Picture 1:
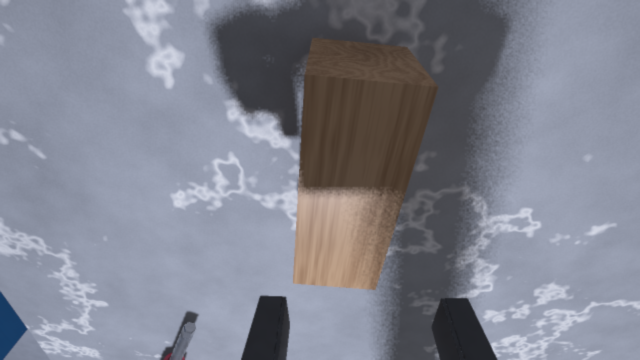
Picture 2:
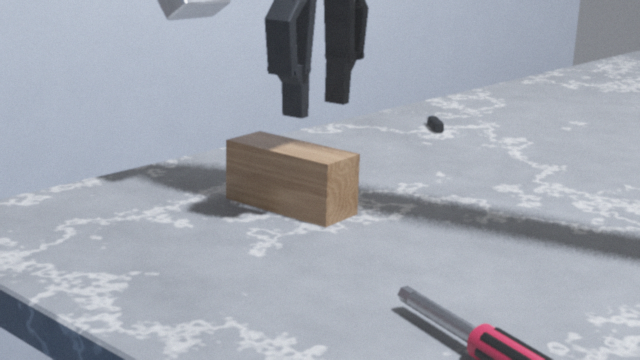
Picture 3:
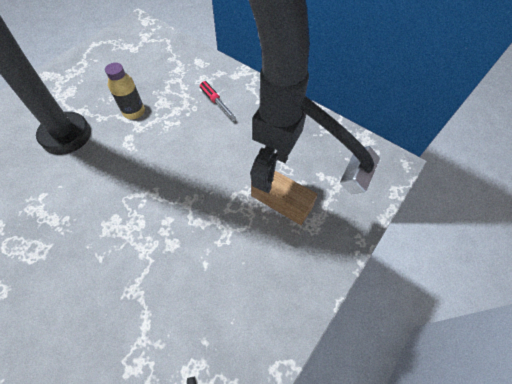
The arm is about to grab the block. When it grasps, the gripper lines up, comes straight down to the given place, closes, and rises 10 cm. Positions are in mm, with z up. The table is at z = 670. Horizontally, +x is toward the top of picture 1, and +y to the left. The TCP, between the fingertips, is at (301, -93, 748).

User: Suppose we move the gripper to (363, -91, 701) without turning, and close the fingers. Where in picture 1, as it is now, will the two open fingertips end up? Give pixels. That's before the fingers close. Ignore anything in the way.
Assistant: (285, 82) and (429, 80)

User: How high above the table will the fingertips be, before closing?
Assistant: 31 mm

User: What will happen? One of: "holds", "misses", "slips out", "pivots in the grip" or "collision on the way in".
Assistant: holds
